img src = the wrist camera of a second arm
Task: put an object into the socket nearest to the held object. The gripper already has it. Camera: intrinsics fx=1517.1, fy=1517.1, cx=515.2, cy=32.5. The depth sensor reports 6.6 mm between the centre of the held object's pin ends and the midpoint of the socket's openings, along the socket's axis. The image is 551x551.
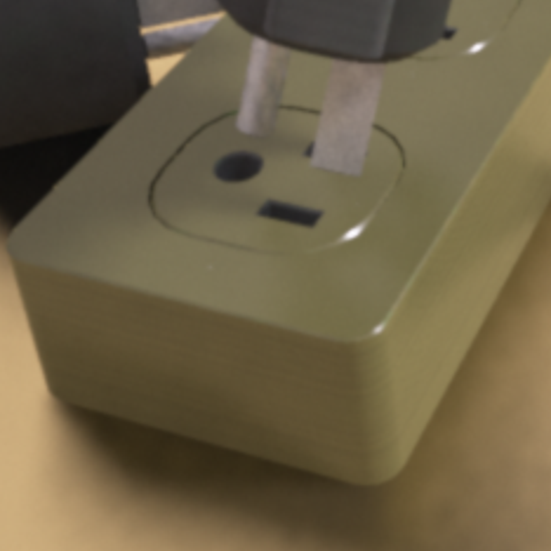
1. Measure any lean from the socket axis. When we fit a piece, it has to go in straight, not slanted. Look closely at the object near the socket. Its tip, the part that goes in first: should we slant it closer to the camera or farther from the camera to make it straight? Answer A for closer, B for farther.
B
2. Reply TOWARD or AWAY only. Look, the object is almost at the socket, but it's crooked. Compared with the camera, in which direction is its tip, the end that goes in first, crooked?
TOWARD
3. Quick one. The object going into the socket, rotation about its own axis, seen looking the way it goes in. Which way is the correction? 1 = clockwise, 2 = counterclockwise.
1
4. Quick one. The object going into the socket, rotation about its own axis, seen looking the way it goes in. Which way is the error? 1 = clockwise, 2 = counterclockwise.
2
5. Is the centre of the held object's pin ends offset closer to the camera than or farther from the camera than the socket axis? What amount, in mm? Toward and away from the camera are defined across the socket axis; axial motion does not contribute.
2 mm closer
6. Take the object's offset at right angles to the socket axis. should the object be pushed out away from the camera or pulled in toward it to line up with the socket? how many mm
pushed out away from the camera, 2 mm
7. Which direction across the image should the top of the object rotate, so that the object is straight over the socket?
Left
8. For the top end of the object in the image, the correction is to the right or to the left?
left
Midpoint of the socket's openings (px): [277, 175]
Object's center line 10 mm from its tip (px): [315, 69]
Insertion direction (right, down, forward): [0.04, 0.84, 0.55]
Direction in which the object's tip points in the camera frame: [-0.24, 0.91, 0.34]
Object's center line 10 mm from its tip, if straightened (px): [291, 76]
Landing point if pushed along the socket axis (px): [306, 181]
